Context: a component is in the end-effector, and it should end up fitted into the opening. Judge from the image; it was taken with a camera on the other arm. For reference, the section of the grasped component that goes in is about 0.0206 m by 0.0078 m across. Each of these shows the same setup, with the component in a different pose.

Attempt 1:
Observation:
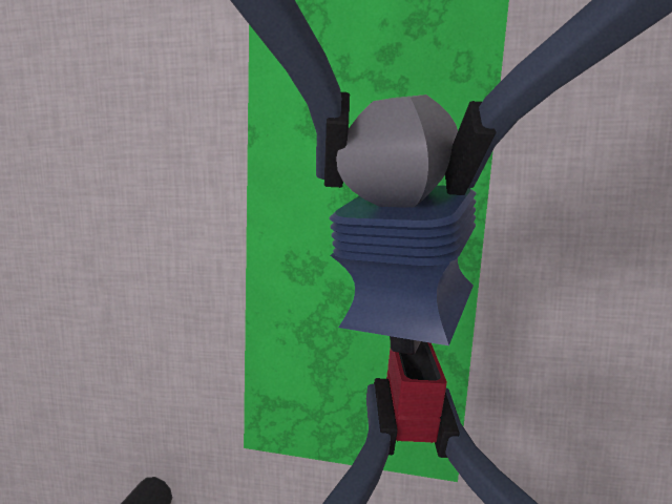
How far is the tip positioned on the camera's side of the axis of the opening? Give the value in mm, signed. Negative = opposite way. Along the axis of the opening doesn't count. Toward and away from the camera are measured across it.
1

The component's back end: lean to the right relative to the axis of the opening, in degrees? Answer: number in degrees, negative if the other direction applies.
-9

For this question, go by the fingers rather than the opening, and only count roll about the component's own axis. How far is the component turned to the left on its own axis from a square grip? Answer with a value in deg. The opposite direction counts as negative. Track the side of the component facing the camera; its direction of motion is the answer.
26

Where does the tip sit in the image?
(411, 336)

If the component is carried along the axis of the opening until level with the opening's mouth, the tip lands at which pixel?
(408, 358)

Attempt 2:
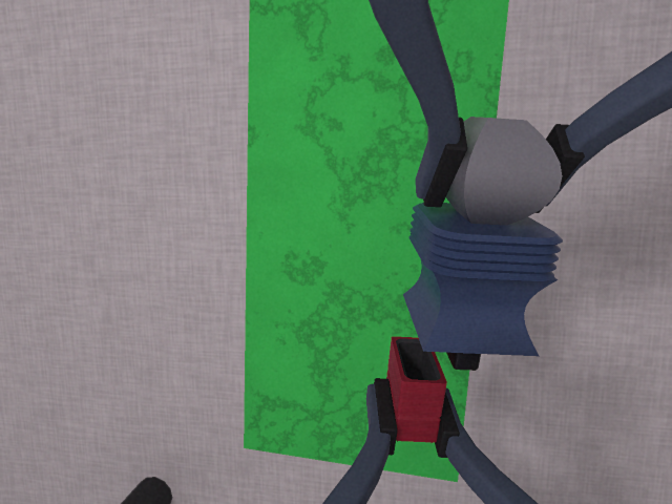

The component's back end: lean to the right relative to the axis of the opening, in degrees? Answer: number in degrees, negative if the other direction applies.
0

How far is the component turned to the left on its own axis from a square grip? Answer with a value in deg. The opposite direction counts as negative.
0

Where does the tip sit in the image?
(457, 352)

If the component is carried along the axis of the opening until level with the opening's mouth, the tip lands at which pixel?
(455, 362)

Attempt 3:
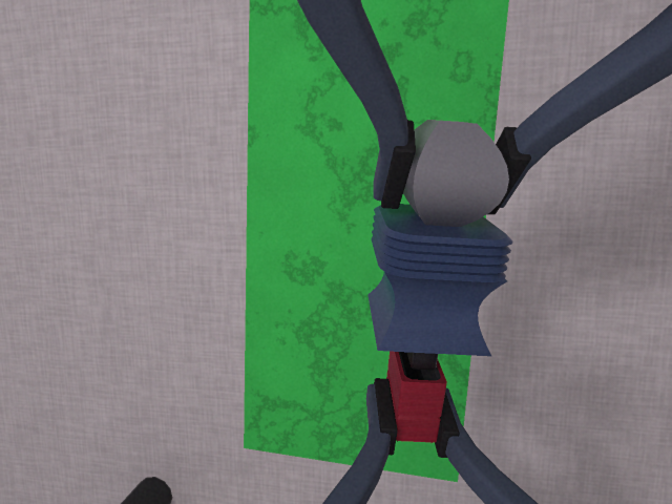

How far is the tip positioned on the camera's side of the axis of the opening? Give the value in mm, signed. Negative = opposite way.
0

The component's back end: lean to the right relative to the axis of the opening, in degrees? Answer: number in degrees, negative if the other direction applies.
0

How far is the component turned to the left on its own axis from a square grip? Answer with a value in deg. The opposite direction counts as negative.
0

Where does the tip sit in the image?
(417, 352)

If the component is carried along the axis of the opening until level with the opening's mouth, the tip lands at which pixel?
(416, 357)

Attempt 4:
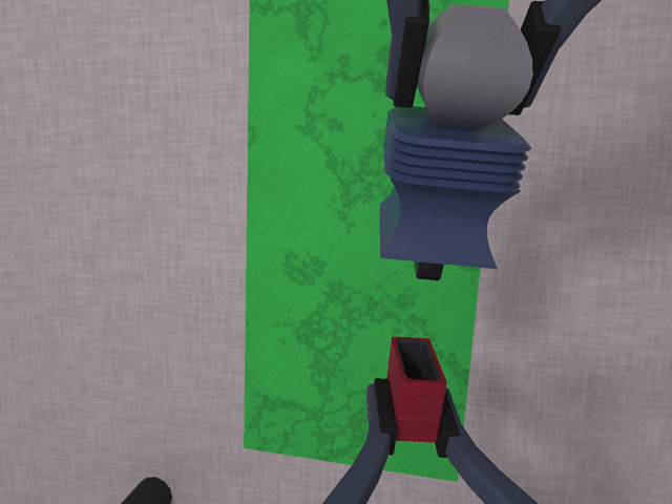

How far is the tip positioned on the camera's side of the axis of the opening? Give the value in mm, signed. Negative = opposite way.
-9

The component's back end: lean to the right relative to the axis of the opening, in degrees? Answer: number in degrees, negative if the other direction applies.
3

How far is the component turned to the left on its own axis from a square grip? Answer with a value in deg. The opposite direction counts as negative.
0

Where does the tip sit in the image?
(425, 263)

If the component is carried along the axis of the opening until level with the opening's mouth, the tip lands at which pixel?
(413, 343)

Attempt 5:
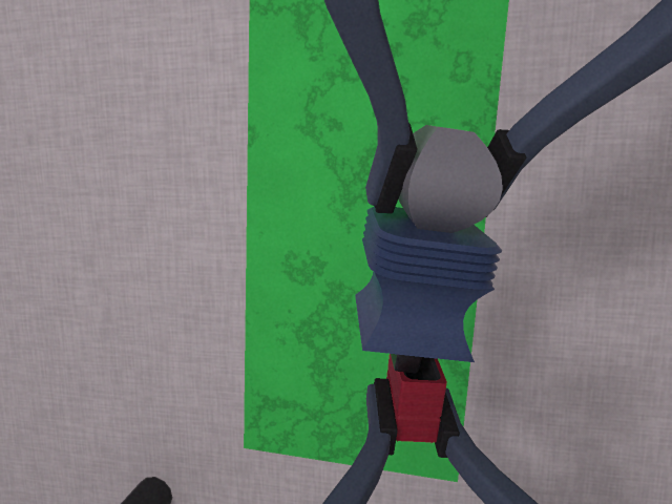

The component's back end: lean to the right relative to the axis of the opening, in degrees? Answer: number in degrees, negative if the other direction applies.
4

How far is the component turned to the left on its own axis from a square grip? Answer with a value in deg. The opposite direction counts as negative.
8

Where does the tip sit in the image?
(401, 355)

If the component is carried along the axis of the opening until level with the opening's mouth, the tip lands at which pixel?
(401, 356)

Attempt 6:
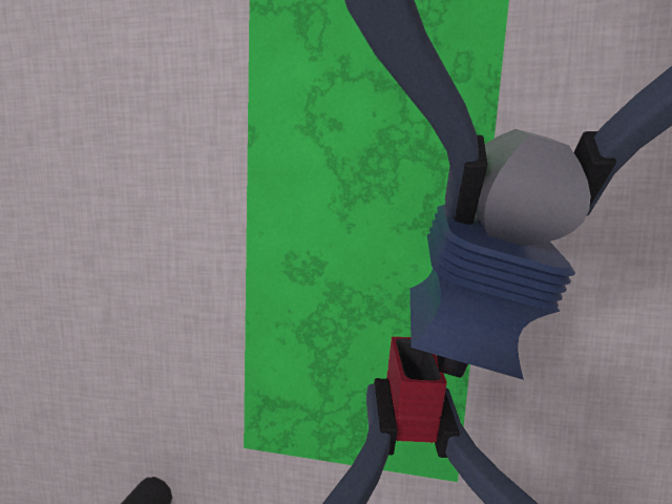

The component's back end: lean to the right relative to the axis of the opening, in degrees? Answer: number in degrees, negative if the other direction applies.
11

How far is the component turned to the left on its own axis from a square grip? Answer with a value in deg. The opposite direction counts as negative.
1

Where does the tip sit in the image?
(447, 356)

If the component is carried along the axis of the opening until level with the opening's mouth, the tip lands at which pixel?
(446, 359)

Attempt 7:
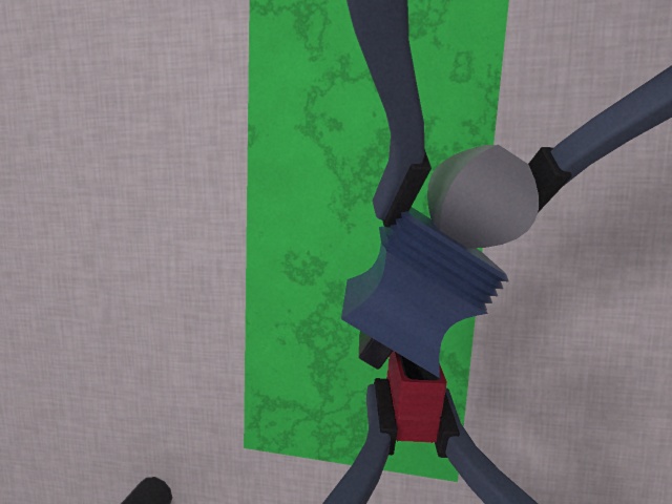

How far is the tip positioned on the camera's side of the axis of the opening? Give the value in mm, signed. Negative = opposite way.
4

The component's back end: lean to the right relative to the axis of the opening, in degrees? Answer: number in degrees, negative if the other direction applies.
27

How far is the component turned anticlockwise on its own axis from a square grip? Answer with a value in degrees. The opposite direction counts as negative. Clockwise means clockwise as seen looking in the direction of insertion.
-20

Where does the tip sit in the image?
(368, 349)

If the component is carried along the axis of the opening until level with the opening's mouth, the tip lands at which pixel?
(367, 356)

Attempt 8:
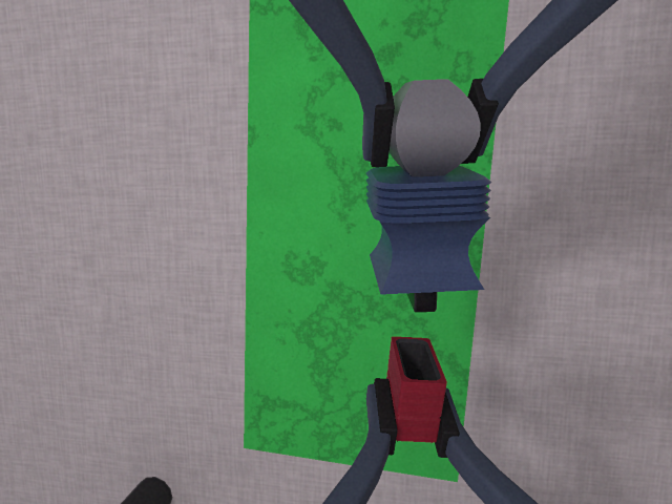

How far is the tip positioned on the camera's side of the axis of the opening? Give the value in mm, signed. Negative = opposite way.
-17

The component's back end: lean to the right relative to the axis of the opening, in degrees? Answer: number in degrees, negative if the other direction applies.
-6

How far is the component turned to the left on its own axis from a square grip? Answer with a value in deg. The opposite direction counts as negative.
0

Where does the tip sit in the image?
(419, 299)

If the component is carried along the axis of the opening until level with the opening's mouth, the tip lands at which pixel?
(415, 332)
